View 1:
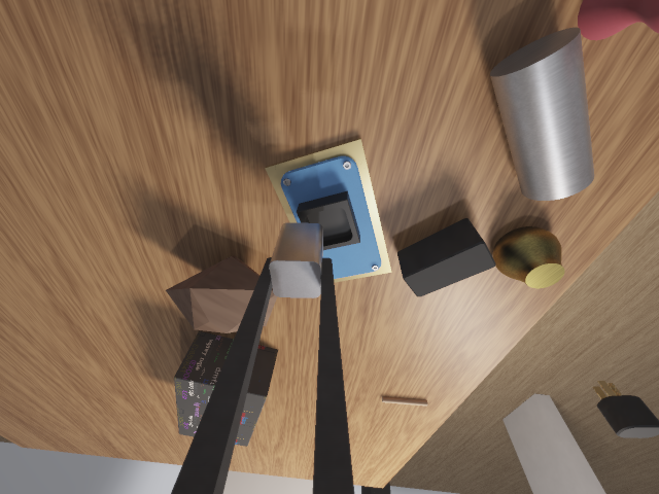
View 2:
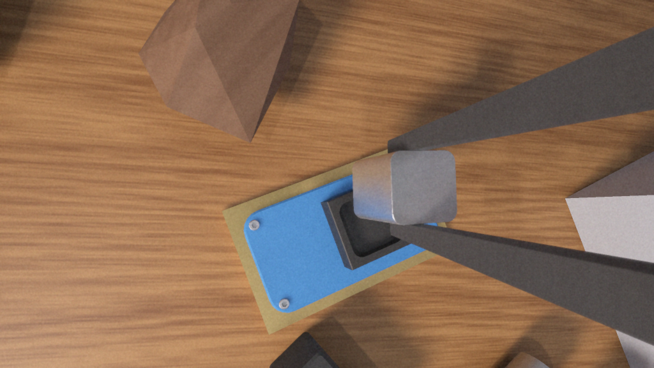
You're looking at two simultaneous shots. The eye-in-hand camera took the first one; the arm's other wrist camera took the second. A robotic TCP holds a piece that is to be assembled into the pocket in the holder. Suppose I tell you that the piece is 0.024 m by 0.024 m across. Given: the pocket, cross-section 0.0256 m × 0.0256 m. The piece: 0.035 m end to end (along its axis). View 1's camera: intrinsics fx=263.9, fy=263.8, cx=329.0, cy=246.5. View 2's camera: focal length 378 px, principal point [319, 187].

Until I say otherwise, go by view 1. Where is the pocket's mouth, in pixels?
[329, 228]
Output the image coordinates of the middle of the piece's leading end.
[303, 240]
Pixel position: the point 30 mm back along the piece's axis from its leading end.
[297, 274]
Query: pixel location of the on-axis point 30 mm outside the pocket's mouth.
[325, 258]
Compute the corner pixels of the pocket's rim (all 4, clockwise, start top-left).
[303, 215], [343, 205], [354, 240], [316, 248]
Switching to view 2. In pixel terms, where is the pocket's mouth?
[371, 222]
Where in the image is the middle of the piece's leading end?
[379, 188]
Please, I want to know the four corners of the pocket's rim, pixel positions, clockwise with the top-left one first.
[336, 206], [386, 186], [405, 238], [356, 260]
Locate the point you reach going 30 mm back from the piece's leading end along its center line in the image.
[417, 187]
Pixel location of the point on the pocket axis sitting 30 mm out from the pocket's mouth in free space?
[402, 225]
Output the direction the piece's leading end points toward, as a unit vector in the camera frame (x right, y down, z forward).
[-0.27, 0.02, 0.96]
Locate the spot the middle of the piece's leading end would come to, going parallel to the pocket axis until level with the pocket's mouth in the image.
[368, 190]
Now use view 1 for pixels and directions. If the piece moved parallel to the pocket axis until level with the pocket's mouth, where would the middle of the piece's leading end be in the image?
[306, 228]
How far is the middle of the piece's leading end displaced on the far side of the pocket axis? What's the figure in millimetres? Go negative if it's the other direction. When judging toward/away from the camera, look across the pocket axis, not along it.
3.4
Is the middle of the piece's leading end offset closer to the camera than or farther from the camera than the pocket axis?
farther
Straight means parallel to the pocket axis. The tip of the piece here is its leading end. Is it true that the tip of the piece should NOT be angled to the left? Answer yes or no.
yes
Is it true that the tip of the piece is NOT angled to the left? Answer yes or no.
no
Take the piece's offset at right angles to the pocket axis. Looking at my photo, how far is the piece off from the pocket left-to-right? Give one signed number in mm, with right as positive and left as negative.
-14.4 mm
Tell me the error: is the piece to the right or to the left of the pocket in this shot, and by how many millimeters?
To the left, 14.4 millimeters
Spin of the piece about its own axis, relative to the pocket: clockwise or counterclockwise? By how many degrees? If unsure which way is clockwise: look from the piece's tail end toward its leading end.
clockwise, 18°
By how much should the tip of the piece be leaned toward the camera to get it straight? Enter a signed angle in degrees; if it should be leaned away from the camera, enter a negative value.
2°
